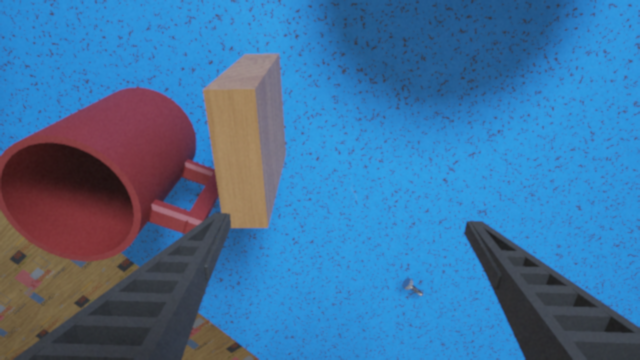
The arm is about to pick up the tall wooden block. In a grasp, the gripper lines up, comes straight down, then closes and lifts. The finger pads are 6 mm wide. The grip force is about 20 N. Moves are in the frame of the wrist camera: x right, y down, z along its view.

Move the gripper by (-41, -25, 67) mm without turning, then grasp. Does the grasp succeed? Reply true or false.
true

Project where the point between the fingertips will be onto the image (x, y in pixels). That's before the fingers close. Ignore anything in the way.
(261, 161)

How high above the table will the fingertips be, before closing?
70 mm

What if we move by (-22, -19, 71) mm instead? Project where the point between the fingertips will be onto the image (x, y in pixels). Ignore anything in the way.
(298, 173)

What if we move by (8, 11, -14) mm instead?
(375, 261)

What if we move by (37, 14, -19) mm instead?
(467, 273)
